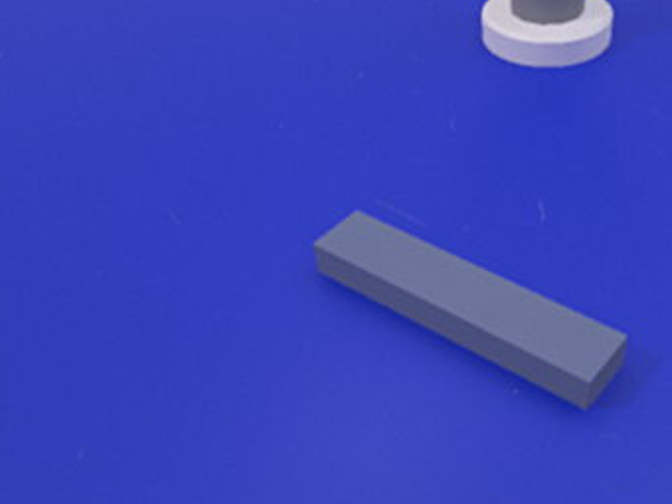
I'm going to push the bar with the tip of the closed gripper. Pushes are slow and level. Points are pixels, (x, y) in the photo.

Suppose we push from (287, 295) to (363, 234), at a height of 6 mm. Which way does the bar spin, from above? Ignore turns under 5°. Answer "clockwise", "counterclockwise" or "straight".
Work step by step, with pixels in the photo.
In the photo, it goes mostly right.
The center of mass is at (461, 301).
The push's line passes above the center of mass.
Pushing right, above the center of mass, turns it clockwise.
Answer: clockwise
